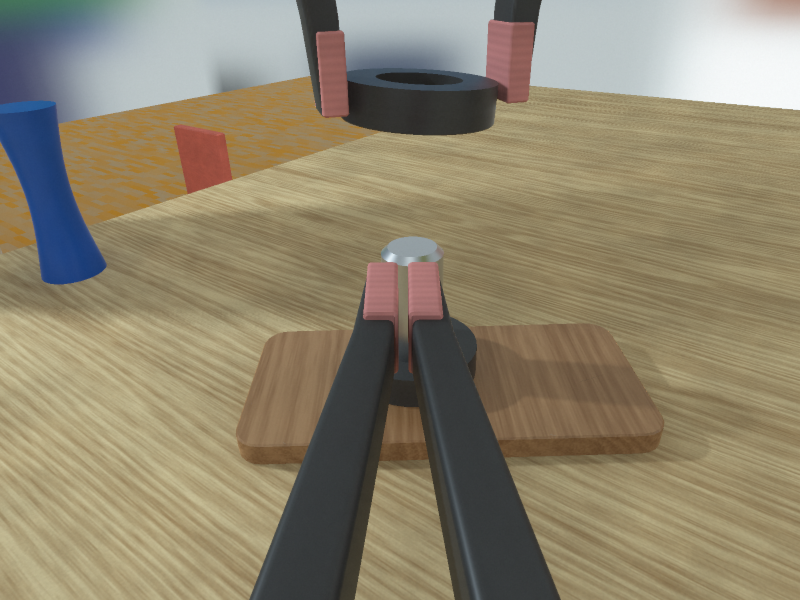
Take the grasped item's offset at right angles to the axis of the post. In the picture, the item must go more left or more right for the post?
More left
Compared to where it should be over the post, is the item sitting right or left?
right
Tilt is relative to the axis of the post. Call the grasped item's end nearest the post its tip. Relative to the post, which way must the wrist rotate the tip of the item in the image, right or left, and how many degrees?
Right, 4 degrees
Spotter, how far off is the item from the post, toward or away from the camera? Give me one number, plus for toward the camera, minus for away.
-2 mm
